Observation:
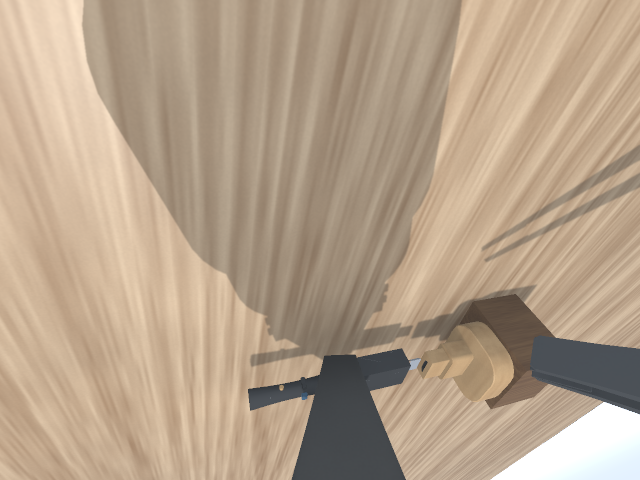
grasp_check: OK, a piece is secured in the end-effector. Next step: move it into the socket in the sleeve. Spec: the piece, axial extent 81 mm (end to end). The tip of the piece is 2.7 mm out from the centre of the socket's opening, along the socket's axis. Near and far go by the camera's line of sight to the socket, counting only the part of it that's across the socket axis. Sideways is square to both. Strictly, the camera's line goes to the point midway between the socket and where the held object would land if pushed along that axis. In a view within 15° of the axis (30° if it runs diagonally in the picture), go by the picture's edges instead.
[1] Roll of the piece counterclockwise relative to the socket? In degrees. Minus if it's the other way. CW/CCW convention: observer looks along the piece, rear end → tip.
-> 0
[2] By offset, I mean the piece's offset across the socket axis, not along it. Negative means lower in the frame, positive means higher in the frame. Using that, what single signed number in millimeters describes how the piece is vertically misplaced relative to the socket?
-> +1.9 mm
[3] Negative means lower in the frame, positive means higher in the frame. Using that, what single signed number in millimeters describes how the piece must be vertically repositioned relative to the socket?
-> -1.9 mm
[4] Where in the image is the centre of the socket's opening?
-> (424, 365)
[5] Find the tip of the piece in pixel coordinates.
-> (417, 362)
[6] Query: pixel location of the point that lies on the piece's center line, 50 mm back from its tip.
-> (318, 384)
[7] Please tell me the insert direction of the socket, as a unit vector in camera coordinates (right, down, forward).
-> [0.96, -0.10, 0.27]
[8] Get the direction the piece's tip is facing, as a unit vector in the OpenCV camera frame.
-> [0.96, -0.10, 0.27]
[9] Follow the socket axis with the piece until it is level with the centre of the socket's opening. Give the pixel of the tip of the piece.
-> (422, 361)
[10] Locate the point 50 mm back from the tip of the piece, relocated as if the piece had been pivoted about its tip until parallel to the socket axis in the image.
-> (318, 384)
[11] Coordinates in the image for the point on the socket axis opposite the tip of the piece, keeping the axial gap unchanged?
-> (419, 366)
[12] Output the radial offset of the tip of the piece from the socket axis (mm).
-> 1.9 mm
